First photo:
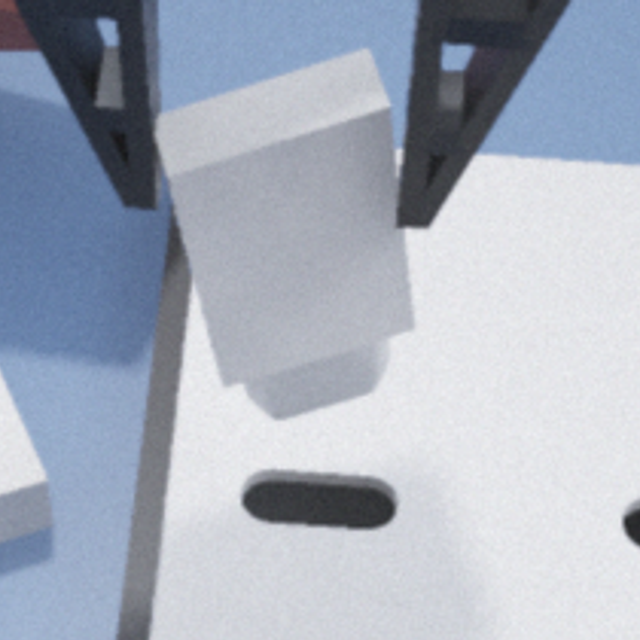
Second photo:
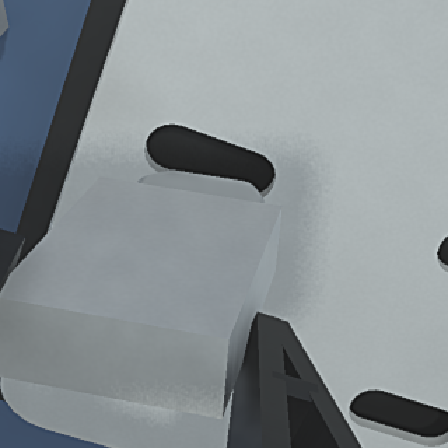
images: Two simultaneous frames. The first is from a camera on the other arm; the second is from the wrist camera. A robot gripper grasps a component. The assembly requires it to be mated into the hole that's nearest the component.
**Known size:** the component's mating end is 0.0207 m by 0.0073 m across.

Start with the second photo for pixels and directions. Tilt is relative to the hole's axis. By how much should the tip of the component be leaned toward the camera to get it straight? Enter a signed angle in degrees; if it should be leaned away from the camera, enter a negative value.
2.8°

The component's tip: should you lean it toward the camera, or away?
toward

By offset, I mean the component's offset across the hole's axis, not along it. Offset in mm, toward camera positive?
4 mm

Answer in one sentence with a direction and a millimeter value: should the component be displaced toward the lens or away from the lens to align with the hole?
It should be displaced 4 mm away from the lens.

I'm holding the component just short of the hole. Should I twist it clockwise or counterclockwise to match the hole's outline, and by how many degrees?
Clockwise, 17.0 degrees.

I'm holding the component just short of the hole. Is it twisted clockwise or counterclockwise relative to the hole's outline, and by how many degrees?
Counterclockwise, 17.0 degrees.

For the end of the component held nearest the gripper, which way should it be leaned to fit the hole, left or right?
right

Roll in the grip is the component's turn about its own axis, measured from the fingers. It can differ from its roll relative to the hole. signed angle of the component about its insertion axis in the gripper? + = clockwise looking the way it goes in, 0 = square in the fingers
-16.9°

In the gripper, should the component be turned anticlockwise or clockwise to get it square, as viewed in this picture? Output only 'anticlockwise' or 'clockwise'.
clockwise
